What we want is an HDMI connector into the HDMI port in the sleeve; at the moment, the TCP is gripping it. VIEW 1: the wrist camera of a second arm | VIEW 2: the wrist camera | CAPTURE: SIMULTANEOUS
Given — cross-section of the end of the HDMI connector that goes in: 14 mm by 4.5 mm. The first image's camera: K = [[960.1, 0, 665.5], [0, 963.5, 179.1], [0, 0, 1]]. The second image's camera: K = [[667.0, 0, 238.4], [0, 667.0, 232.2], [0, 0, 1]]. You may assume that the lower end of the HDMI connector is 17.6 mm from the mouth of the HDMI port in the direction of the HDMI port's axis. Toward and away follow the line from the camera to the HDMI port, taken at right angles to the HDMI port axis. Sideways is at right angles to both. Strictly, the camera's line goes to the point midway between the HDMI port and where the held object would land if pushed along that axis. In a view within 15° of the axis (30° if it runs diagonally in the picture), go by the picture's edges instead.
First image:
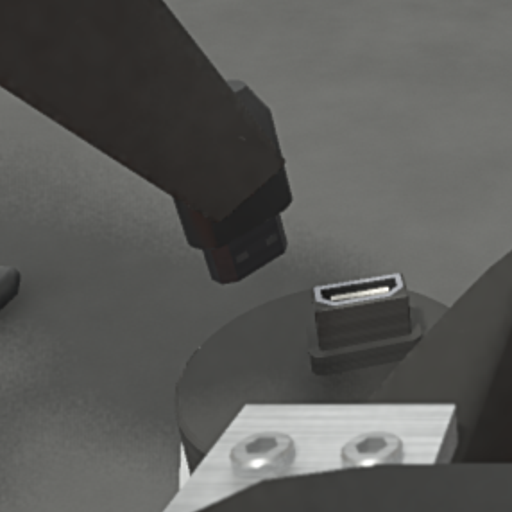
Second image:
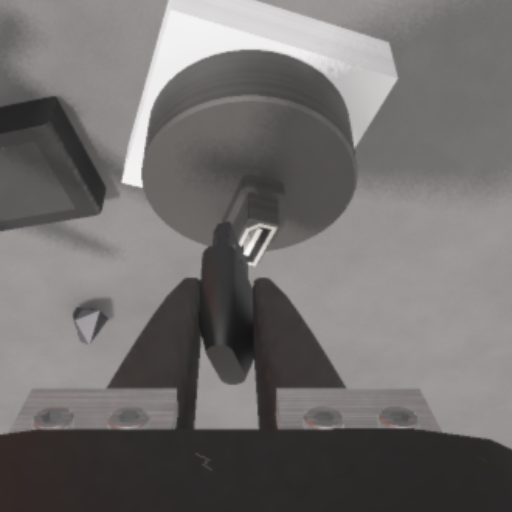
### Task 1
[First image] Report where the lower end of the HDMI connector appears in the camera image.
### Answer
x=254, y=263
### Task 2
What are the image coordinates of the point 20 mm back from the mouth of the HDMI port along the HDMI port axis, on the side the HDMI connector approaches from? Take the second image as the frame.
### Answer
x=253, y=306
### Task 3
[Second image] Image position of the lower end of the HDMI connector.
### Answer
x=229, y=244
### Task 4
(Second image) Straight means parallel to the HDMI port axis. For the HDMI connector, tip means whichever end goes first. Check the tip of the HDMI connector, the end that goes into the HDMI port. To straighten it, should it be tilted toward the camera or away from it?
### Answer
Toward the camera
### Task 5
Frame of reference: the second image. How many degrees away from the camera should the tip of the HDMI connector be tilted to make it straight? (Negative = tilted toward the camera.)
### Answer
-5.1°
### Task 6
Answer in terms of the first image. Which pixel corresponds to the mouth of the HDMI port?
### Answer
x=359, y=290
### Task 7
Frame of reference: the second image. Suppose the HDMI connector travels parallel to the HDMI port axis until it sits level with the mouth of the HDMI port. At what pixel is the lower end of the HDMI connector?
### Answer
x=230, y=189
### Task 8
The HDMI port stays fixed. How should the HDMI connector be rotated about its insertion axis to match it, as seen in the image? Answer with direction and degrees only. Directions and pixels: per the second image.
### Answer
clockwise 35.7 degrees
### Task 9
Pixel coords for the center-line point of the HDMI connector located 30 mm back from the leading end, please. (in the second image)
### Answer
x=226, y=352
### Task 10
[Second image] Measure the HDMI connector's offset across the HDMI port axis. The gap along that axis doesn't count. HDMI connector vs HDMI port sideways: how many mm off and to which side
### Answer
5.7 mm, left
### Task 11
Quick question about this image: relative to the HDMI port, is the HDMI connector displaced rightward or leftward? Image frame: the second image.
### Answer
It's displaced leftward.
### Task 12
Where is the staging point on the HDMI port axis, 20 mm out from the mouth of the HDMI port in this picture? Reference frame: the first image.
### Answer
x=350, y=204
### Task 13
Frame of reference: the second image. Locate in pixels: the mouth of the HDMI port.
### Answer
x=252, y=244
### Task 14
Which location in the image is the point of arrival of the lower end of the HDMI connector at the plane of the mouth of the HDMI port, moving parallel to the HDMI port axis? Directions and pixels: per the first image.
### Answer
x=267, y=343
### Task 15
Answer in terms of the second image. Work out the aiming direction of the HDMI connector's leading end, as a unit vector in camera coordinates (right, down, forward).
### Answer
[0.01, -0.69, 0.72]
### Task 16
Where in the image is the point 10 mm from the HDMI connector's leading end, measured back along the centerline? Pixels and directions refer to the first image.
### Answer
x=240, y=216
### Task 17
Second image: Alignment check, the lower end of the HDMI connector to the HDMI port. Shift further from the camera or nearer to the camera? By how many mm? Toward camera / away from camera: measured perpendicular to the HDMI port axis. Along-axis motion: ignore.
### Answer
Further, 20.8 mm
